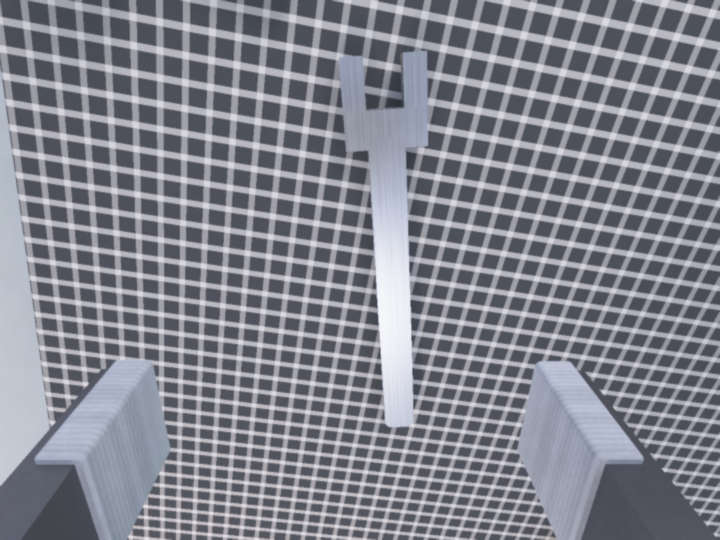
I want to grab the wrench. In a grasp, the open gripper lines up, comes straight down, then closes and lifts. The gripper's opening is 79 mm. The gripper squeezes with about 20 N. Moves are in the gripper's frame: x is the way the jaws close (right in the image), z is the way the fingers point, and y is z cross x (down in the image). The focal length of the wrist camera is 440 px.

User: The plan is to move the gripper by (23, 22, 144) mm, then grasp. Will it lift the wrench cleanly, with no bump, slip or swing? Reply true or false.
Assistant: false

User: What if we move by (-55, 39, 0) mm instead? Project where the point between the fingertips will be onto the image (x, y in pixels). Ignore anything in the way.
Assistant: (127, 531)

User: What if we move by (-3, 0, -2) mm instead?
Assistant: (330, 415)

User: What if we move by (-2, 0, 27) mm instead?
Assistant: (339, 340)

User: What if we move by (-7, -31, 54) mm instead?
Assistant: (323, 203)

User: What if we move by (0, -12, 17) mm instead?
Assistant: (346, 319)

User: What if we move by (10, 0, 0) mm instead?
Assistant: (392, 407)

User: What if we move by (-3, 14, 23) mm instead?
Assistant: (336, 389)
